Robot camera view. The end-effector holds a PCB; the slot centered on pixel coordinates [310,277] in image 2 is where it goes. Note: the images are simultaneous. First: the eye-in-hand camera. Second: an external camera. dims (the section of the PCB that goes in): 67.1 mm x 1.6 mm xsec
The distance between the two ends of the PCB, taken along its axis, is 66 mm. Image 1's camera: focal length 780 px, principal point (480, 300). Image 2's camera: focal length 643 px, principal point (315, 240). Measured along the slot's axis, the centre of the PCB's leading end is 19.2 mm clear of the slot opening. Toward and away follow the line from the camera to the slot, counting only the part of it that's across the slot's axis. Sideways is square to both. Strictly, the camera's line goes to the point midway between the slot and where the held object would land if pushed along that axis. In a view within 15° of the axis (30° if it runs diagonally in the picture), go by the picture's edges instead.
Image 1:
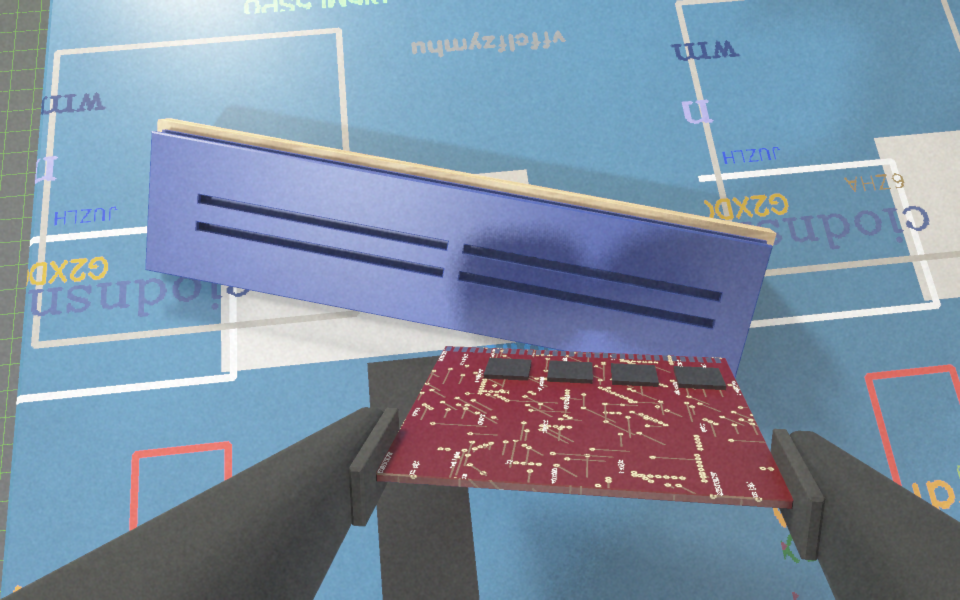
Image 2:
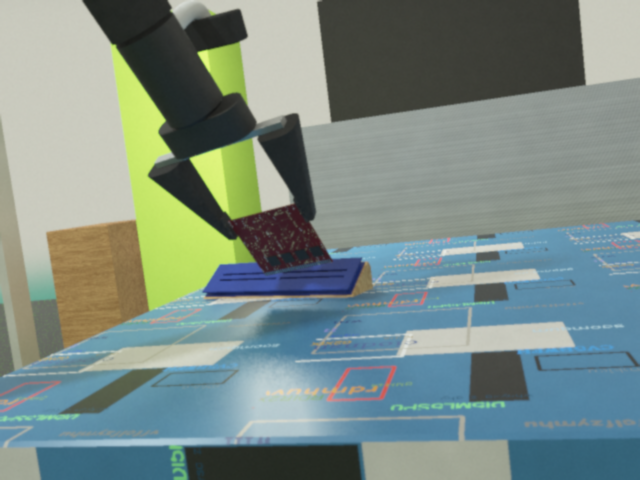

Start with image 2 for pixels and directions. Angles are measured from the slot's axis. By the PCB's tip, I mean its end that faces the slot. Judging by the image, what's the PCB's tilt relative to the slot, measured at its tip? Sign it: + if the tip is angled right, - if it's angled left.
2°
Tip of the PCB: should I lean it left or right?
Left.
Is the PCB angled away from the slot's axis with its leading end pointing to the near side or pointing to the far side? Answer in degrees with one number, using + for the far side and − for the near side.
-1
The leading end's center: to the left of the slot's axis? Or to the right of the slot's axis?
left
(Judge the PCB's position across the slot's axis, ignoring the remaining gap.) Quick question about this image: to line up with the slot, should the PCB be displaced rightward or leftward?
It should be displaced rightward.
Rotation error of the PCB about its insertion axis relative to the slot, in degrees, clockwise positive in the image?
-10
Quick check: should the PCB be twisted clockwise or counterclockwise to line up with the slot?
clockwise
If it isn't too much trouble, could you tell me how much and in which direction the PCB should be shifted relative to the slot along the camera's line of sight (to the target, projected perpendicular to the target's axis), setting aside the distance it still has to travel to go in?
6.4 mm away from the camera
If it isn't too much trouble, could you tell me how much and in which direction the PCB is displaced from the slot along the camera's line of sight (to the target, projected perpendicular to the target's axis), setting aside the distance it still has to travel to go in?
6.4 mm toward the camera
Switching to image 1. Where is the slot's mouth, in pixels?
(585, 300)
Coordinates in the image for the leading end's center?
(582, 354)
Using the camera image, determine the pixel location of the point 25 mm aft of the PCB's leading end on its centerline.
(580, 394)
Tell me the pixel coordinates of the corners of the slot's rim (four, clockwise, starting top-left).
(461, 272), (713, 319), (710, 328), (460, 280)
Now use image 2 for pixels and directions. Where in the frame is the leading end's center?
(298, 268)
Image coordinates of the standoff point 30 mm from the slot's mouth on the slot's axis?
(296, 253)
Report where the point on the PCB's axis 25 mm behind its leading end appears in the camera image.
(285, 248)
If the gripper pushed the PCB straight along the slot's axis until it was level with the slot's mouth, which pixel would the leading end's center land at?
(307, 284)
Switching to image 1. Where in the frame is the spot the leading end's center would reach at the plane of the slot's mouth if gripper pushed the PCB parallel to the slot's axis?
(580, 330)
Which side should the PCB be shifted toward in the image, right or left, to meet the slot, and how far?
Right, 2.1 mm
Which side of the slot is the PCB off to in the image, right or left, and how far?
Left, 2.1 mm
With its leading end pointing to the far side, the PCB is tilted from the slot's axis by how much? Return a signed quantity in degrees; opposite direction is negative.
0
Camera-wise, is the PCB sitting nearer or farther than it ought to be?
farther
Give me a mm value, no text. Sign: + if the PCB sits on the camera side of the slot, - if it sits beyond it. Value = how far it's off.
-8.1
